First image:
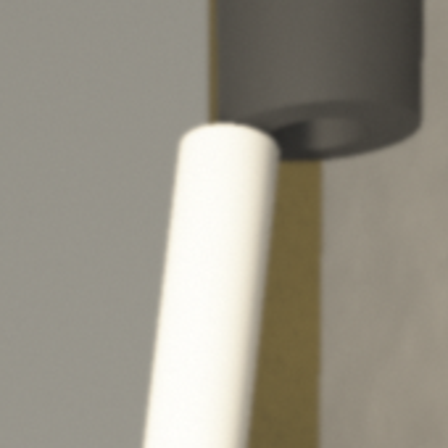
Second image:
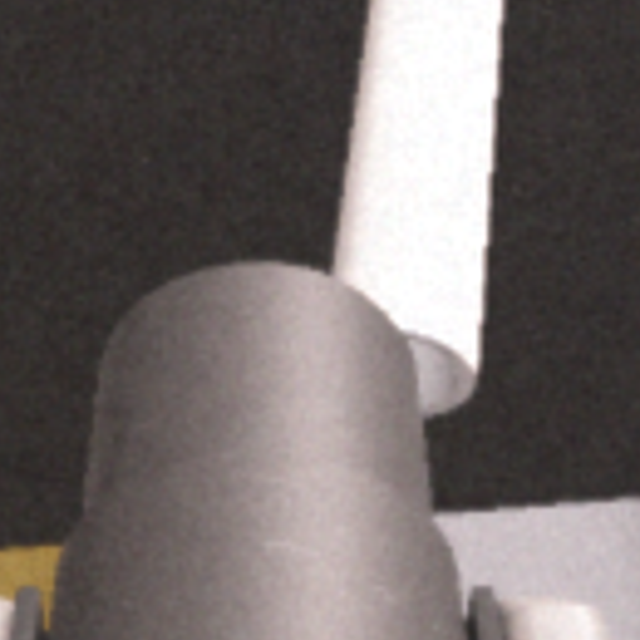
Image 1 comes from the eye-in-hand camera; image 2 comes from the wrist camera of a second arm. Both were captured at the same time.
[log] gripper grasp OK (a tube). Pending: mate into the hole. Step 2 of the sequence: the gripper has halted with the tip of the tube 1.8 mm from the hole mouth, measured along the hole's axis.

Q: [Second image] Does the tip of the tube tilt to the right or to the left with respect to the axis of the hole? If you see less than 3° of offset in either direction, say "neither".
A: left
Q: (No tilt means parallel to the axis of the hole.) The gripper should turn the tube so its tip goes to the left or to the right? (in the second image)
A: So the tip goes to the right.
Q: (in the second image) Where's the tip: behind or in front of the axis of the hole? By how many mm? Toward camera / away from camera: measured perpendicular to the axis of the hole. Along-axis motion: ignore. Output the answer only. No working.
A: 1 mm behind
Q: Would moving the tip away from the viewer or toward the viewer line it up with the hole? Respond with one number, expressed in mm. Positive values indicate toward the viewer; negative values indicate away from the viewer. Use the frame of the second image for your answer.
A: 1
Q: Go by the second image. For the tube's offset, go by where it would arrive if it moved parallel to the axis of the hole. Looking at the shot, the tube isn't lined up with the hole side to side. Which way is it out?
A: Right
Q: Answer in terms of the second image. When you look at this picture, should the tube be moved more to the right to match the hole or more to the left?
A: left
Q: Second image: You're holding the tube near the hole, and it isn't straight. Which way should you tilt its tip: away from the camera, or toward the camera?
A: toward
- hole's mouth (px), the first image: [317, 134]
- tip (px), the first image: [229, 151]
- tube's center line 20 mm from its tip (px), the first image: [213, 292]
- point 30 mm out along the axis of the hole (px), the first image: [315, 356]
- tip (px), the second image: [396, 373]
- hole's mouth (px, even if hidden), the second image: [258, 383]
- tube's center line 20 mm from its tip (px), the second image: [414, 200]
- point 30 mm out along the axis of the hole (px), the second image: [259, 172]
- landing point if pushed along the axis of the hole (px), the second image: [397, 388]
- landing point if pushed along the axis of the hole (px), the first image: [229, 137]
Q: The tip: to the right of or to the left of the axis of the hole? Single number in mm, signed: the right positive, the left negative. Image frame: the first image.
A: -12
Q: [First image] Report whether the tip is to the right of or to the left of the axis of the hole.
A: left
